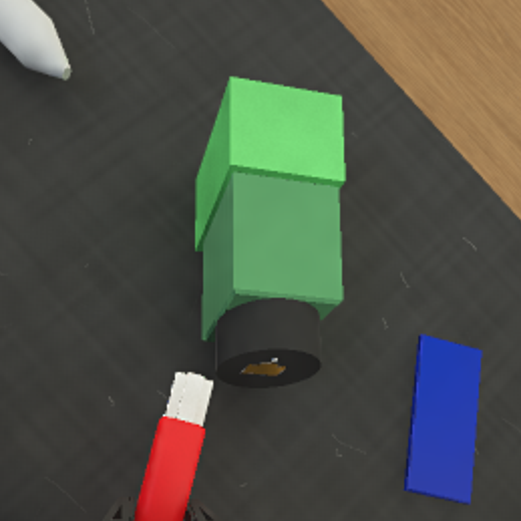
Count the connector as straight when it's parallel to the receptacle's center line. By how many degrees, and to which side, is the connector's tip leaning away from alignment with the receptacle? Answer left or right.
13 degrees, right
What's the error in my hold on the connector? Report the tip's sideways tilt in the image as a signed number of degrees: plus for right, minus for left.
13°
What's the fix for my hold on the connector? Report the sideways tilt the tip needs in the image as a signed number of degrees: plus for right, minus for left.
-13°
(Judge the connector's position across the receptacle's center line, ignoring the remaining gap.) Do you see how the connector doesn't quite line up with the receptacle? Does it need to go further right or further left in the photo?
It needs to go further right.
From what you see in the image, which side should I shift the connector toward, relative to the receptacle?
The right
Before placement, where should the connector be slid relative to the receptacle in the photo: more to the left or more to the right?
It should be slid more to the right.
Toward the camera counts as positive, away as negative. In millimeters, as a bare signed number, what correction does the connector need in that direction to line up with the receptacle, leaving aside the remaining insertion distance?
-11
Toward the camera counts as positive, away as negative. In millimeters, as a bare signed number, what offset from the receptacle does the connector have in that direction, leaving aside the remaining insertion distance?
11
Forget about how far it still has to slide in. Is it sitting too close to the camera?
Yes
